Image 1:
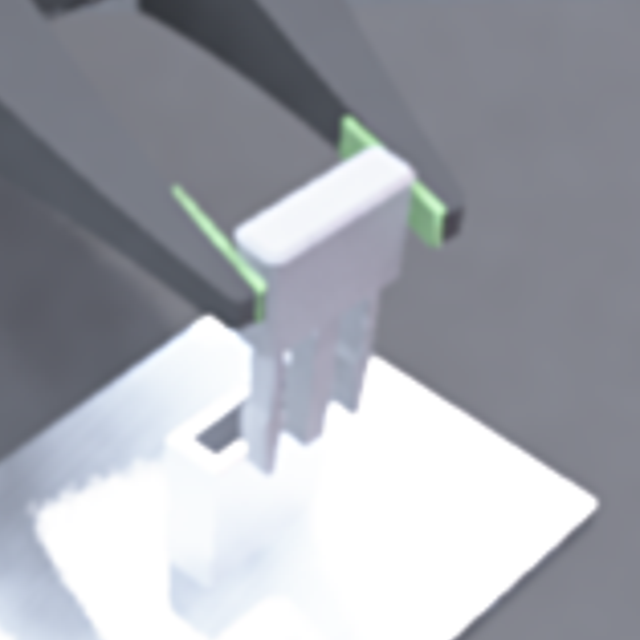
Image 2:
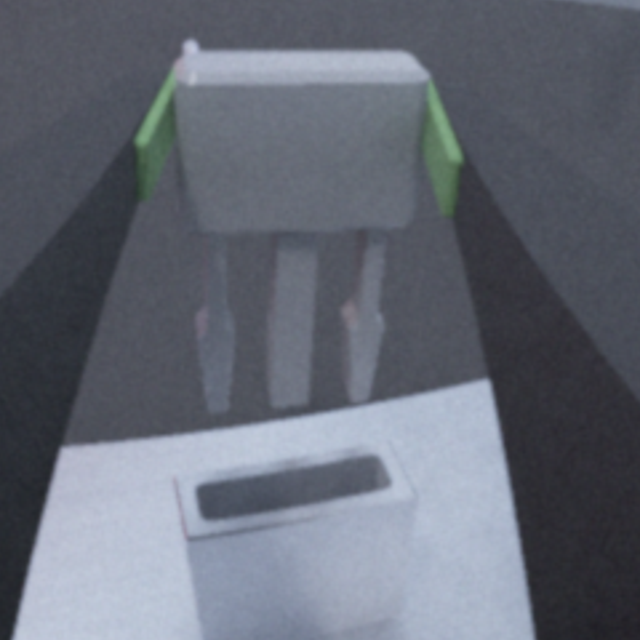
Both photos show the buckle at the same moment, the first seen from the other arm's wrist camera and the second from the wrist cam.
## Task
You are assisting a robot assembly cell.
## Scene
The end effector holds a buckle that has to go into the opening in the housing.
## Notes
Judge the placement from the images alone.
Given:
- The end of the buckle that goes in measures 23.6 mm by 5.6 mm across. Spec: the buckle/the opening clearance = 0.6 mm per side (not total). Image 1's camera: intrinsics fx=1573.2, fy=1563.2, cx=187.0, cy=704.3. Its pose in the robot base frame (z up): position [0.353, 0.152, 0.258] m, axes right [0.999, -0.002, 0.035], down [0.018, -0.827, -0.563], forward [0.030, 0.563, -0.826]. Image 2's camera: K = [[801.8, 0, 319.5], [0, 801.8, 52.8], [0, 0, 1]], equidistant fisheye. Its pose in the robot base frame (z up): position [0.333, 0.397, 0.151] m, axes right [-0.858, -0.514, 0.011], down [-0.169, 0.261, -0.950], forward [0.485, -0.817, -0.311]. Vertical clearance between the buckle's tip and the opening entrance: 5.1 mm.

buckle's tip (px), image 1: [303, 435]
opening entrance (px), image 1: [252, 410]
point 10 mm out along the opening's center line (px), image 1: [256, 366]
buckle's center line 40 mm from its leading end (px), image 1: [323, 239]
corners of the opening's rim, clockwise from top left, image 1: [186, 438], [286, 364], [316, 384], [216, 460]
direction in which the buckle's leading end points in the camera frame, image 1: [-0.01, 0.53, 0.85]
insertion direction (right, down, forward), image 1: [-0.03, 0.56, 0.83]
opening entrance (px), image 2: [293, 487]
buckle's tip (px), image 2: [286, 394]
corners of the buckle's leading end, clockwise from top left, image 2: [206, 385], [359, 375], [368, 401], [209, 412]
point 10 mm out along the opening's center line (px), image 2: [293, 434]
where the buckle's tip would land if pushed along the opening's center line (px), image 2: [287, 420]
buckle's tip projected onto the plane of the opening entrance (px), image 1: [300, 457]
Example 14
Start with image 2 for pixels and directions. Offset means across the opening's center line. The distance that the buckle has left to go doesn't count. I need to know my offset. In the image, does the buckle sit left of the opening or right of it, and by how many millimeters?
Left of it, 0.7 mm
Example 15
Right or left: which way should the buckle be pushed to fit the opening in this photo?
It should be pushed to the right.
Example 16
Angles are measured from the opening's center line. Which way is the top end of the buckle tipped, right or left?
It's tipped right.
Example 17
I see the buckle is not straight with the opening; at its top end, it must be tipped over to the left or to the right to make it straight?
It must be tipped to the left.
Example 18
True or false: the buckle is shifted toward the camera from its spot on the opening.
False
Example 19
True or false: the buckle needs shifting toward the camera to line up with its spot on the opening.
True
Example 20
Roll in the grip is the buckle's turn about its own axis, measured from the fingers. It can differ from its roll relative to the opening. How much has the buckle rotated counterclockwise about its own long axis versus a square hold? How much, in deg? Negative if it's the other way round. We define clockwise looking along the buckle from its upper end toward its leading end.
+10
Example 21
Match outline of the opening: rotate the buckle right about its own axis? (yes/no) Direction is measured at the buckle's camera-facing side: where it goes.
yes
